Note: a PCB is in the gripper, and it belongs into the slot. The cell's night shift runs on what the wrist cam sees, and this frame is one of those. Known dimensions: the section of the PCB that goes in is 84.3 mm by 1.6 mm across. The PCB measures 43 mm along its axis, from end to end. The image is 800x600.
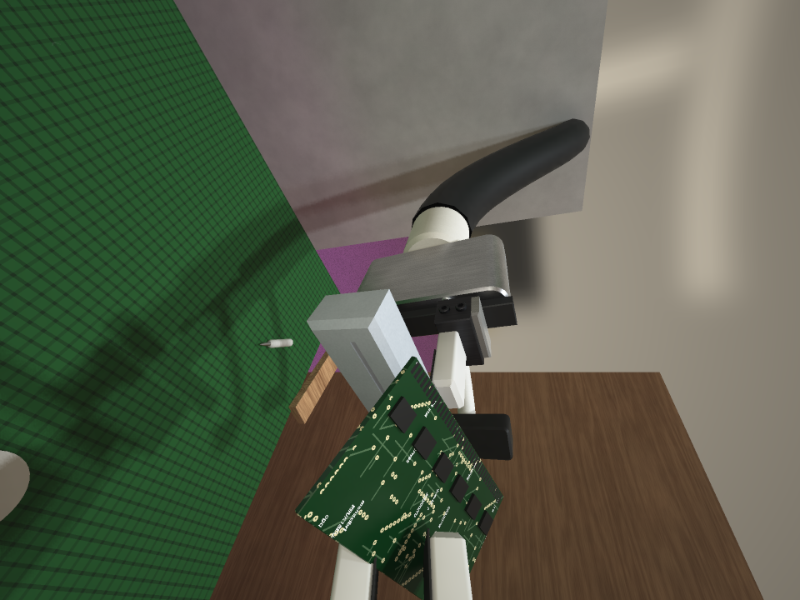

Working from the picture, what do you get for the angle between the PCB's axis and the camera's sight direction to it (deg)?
73.8°
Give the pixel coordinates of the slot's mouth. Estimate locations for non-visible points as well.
(397, 415)
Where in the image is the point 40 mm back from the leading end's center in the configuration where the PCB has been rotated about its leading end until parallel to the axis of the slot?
(442, 596)
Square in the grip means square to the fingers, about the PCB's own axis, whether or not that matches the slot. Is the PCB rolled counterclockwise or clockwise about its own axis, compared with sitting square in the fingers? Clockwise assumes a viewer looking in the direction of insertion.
counterclockwise
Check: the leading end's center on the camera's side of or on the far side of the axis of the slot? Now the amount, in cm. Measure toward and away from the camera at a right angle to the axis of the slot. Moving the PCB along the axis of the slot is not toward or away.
camera's side, 1.38 cm
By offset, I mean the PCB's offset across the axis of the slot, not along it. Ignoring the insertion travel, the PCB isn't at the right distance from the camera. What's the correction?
Move it farther from the camera.
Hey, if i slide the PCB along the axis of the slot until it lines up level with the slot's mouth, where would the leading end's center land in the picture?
(469, 420)
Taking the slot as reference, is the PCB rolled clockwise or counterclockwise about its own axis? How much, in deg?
counterclockwise, 6.7°
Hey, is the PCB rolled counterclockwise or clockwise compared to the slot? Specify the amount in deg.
counterclockwise, 6.7°
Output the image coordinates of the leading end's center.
(466, 439)
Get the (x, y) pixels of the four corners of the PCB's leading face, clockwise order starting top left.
(415, 360), (419, 361), (502, 493), (498, 491)
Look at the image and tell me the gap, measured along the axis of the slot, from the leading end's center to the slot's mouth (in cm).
0.70 cm
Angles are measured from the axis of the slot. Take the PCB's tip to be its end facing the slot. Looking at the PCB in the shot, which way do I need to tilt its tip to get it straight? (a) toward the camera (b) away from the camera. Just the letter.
b
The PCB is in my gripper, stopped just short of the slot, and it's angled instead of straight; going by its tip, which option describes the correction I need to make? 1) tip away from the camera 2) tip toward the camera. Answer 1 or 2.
1
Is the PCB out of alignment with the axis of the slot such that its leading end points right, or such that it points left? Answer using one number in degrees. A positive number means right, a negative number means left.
17.8
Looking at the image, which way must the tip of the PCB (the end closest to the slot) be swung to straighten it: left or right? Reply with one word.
left
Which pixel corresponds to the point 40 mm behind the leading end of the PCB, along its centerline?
(396, 566)
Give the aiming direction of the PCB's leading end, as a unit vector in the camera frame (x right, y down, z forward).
[0.58, -0.65, 0.48]
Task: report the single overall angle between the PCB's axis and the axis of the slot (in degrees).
20.8°
